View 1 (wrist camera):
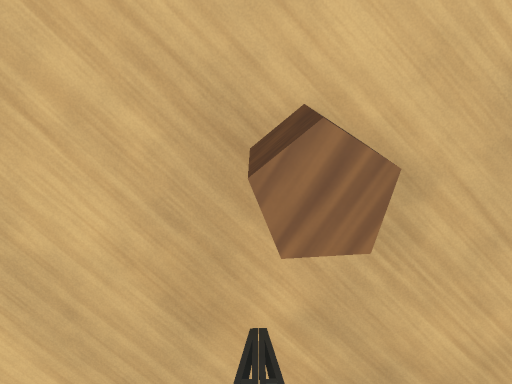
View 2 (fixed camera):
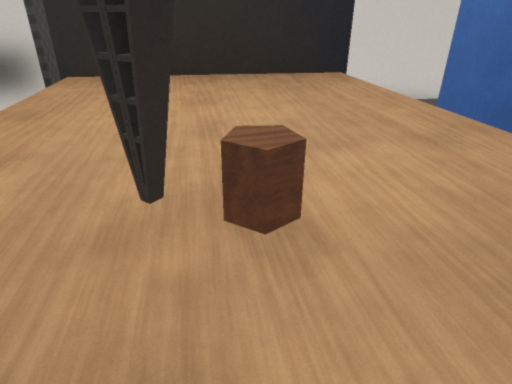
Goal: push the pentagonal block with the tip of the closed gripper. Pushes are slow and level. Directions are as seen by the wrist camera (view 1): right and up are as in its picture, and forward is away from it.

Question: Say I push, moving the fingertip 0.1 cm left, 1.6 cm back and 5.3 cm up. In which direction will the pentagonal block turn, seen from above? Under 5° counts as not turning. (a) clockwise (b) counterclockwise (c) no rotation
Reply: a
